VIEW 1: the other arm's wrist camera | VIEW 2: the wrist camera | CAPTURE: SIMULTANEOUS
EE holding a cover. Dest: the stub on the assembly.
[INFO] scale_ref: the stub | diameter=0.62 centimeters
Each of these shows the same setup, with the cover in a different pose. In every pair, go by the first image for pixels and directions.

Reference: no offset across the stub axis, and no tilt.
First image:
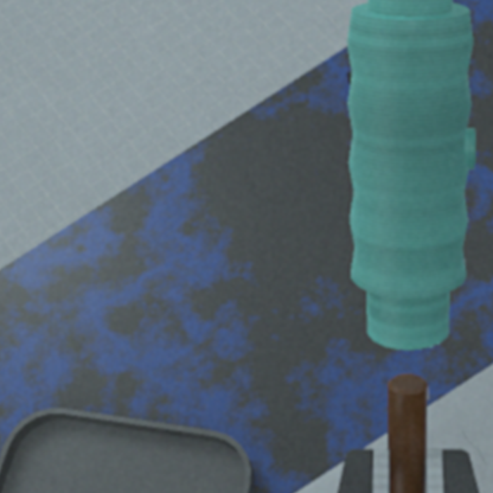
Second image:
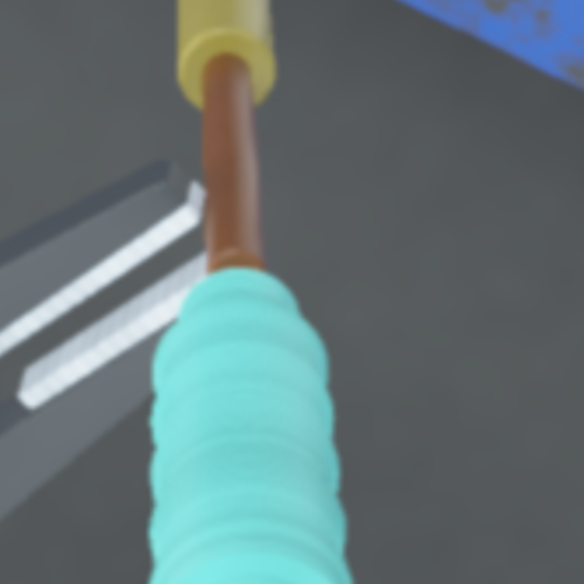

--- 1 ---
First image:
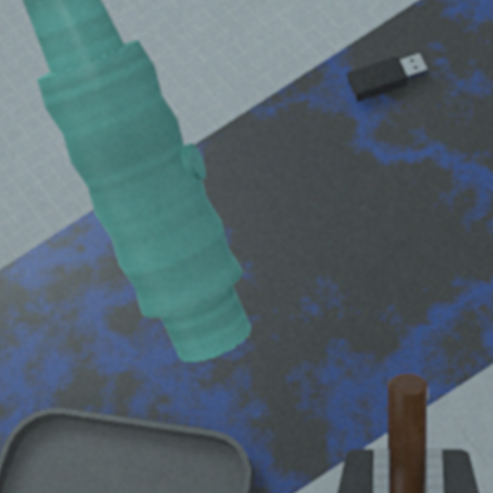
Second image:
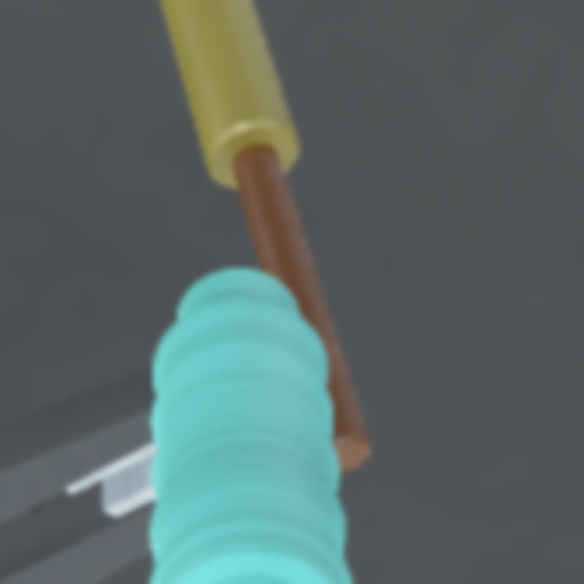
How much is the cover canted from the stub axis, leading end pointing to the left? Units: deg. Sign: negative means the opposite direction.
-19
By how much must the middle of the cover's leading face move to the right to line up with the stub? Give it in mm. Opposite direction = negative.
29.8
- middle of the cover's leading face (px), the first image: (216, 343)
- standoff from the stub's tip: 2.3 mm

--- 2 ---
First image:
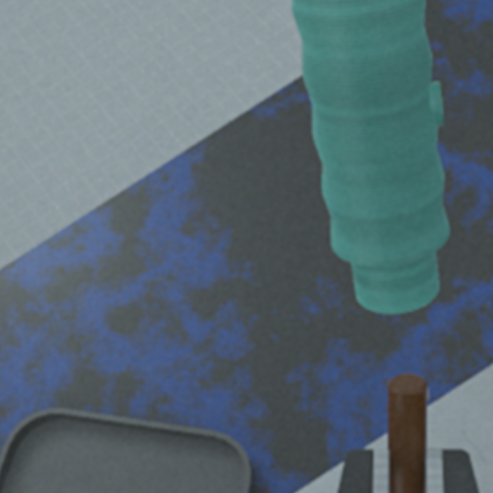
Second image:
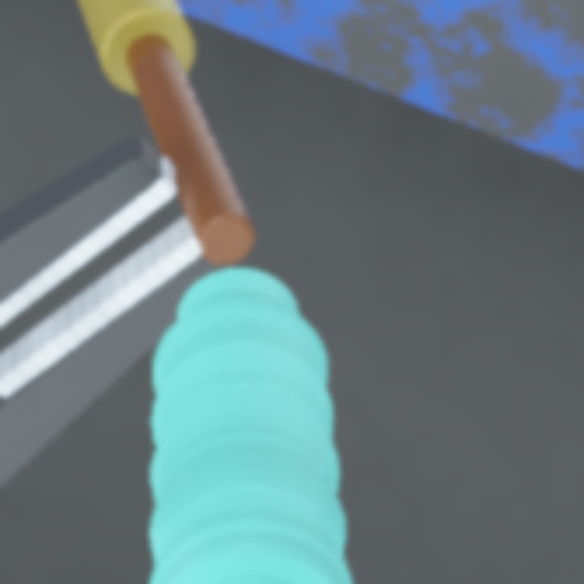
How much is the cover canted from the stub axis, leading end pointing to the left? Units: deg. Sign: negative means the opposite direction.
-7
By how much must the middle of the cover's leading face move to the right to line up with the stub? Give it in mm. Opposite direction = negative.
1.5
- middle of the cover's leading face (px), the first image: (398, 291)
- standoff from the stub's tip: 16.0 mm
